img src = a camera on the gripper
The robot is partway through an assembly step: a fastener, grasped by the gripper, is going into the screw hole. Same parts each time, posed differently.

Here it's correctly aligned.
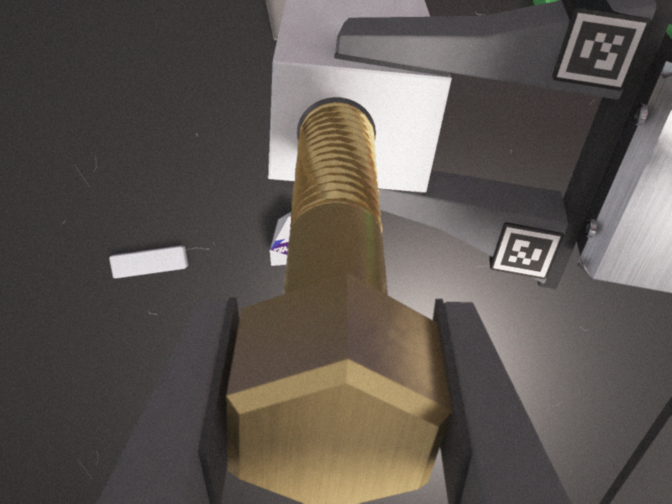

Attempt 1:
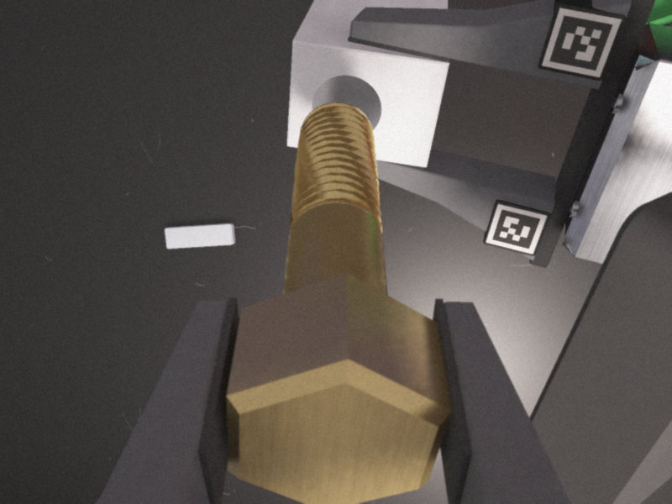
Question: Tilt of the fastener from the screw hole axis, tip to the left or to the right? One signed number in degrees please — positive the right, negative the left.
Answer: -7

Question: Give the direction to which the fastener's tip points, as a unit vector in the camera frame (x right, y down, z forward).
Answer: [0.00, -0.62, 0.78]

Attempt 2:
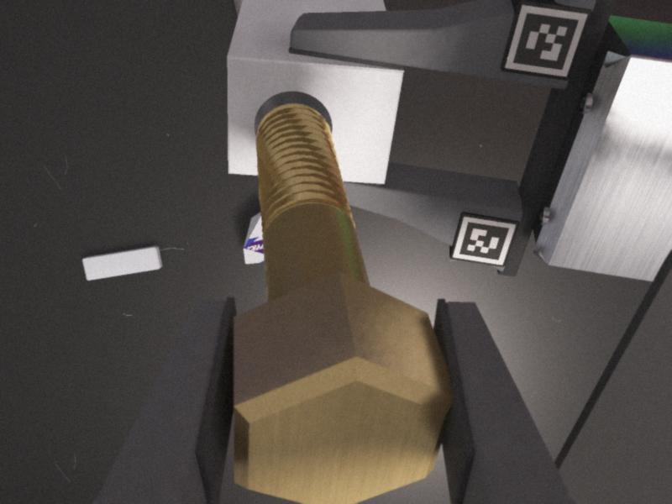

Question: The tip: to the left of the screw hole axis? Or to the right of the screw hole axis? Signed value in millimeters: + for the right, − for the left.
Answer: 0.0

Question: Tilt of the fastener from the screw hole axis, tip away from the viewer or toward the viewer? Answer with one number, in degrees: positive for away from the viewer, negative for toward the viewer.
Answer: +1

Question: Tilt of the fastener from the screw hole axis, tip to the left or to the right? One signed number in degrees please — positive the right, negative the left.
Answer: -6

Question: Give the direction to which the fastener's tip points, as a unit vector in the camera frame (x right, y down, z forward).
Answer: [-0.13, -0.62, 0.78]

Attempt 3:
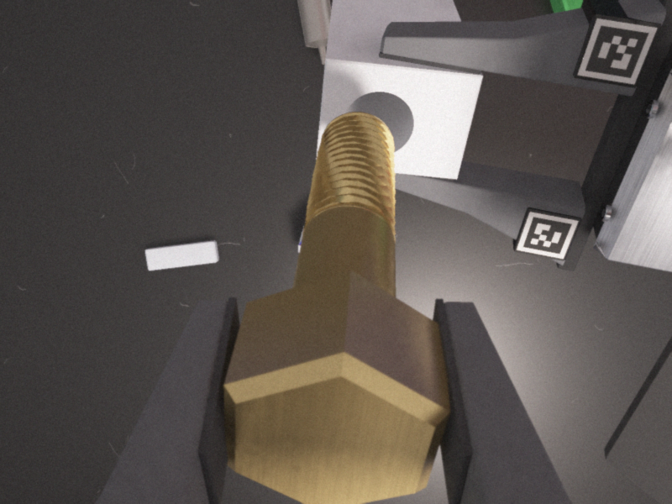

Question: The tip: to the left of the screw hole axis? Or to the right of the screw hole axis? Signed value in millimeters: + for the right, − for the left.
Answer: -6.2

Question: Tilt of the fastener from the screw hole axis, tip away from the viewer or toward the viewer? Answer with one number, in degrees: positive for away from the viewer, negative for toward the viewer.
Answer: +1

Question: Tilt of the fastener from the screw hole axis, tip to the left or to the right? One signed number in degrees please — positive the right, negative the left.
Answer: +2

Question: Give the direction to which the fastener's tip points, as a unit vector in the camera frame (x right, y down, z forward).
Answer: [0.07, -0.59, 0.80]

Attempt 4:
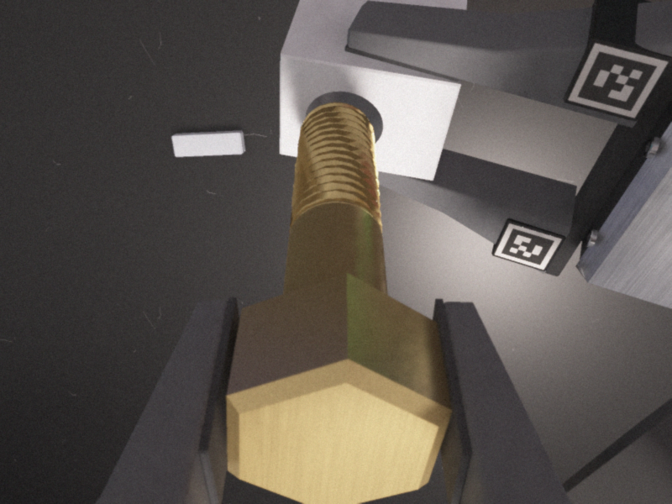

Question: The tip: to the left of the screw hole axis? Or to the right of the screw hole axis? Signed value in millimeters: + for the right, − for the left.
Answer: -1.3

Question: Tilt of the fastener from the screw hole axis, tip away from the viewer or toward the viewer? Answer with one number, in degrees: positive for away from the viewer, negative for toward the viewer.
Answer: +16

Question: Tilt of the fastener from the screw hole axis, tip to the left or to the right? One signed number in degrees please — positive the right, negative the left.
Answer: -6

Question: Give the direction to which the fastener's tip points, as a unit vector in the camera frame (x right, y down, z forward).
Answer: [0.00, -0.62, 0.78]

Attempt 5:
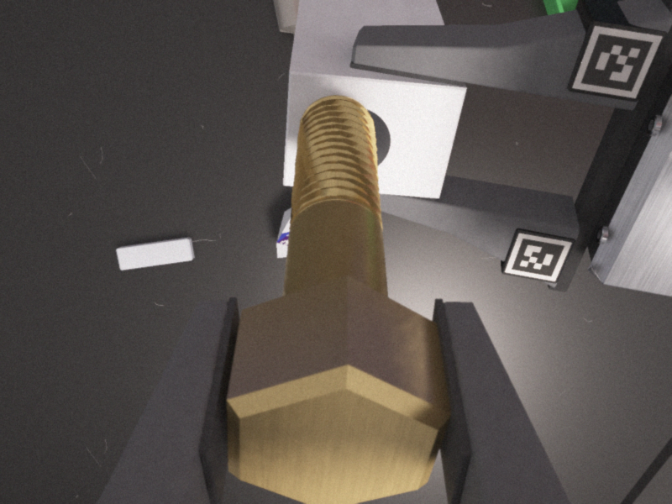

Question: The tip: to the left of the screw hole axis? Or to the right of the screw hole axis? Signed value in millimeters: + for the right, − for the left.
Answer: -3.9

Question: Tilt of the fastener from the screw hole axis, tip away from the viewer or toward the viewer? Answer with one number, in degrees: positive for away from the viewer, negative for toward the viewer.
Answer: 0

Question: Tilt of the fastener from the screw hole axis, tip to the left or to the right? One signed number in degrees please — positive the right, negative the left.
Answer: 0

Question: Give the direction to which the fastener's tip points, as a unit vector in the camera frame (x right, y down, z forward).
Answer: [0.00, -0.64, 0.77]

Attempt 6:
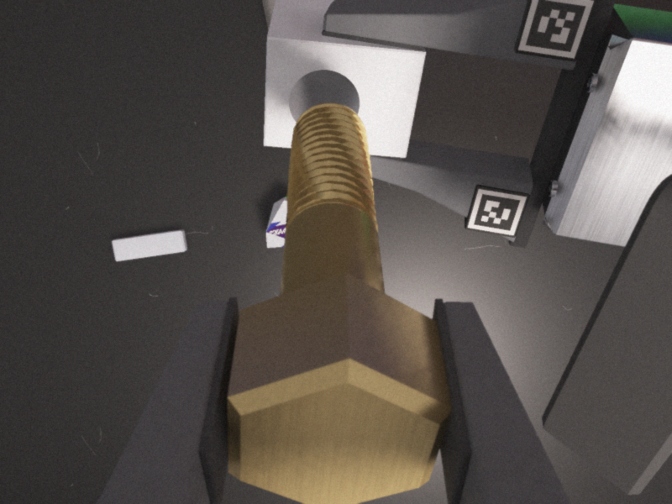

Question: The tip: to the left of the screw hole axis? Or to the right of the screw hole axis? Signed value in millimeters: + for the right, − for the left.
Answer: +1.5

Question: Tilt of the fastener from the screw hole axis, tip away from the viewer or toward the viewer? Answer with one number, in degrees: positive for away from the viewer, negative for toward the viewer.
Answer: 0

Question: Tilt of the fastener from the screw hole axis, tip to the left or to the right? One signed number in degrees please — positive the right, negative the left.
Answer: -1

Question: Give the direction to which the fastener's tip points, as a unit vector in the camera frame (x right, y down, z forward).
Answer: [-0.02, -0.62, 0.78]

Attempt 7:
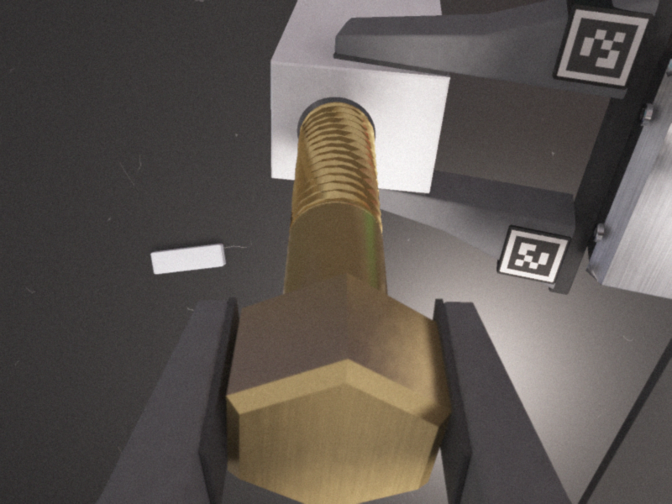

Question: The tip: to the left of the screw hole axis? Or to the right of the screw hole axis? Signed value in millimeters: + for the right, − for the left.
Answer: +0.1

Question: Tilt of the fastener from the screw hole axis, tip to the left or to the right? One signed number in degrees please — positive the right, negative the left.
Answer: -5

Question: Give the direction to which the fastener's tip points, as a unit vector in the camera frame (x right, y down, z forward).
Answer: [0.00, -0.62, 0.78]
